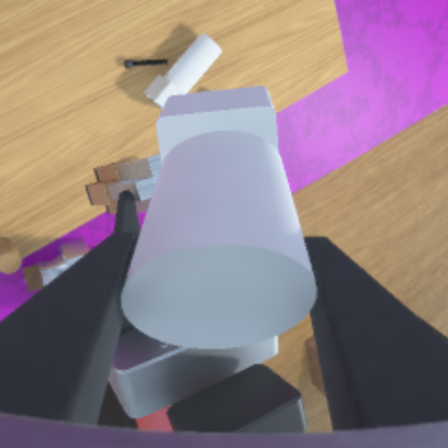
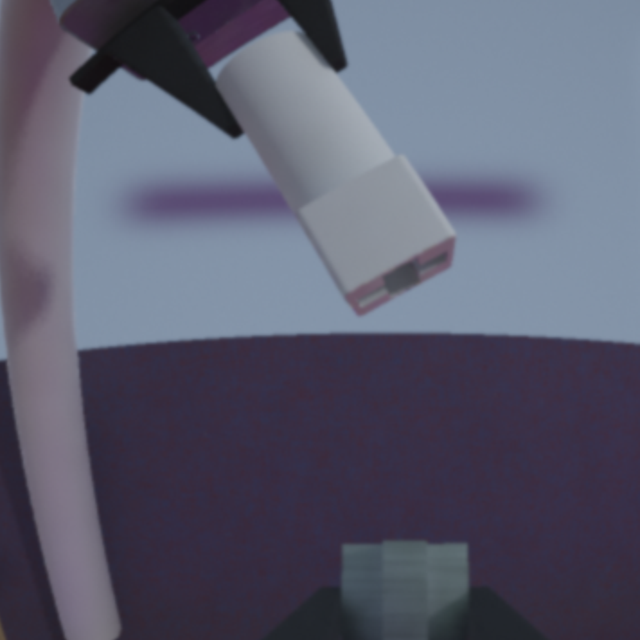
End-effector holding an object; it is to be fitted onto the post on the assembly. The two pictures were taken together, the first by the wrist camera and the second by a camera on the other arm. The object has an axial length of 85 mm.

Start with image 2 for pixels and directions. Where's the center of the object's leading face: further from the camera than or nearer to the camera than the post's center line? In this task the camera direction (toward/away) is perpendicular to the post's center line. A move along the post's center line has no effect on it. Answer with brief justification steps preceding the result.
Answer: Image 2: leading end at [403, 279], post at [404, 545]
Image 1: leading end at [221, 139], post at [164, 183]
Let g be the gap along the axis, d the offset away from image 2's camera, and s the offset to the right in image 2
s ≈ 0.0 mm
In image 2 it looks 66.4 mm out along the axis: 1.0 g - 0.07 d = 66.4
In image 1 it looks -11.3 mm across the axis (down is positive): -0.98 d - 0.21 s = -11.3
Solving: g = 67.2 mm, d = 11.5 mm
Answer: further
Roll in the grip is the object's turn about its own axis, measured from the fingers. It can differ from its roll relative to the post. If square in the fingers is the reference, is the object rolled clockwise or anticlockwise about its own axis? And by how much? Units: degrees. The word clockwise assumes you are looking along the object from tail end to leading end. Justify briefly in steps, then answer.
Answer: Across its leading end, its midline runs from [351, 308] to [454, 251]
Square in the fingers, that would run from [353, 309] to [454, 250]
So it's rolled about 7° anticlockwise
Answer: anticlockwise, 7°
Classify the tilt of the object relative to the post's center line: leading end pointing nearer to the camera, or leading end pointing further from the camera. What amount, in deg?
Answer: further, 17°
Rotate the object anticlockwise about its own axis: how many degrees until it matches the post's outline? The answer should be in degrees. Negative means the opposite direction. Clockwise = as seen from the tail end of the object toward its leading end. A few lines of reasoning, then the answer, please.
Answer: Across its leading end, its midline runs from [351, 308] to [454, 251]
Matched to the post, that would run from [350, 306] to [454, 254]
So it's rolled about 8° clockwise
Answer: 8
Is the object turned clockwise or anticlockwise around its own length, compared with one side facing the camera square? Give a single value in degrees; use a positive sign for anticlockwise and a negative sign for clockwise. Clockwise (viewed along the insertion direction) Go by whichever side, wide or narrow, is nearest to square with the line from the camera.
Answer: 4
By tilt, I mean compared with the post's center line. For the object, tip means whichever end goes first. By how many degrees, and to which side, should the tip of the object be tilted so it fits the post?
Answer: 29° to the left
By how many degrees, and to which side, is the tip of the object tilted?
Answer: 29° to the right
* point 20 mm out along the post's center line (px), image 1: [180, 181]
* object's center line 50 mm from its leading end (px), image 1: [220, 208]
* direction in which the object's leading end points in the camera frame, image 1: [0.03, -0.28, 0.96]
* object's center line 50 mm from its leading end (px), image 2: [313, 137]
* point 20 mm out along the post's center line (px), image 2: [404, 447]
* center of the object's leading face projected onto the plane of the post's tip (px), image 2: [404, 549]
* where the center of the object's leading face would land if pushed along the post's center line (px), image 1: [156, 156]
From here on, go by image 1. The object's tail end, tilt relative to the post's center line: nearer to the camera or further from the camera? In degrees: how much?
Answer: nearer, 28°
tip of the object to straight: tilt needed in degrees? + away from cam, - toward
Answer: -28°
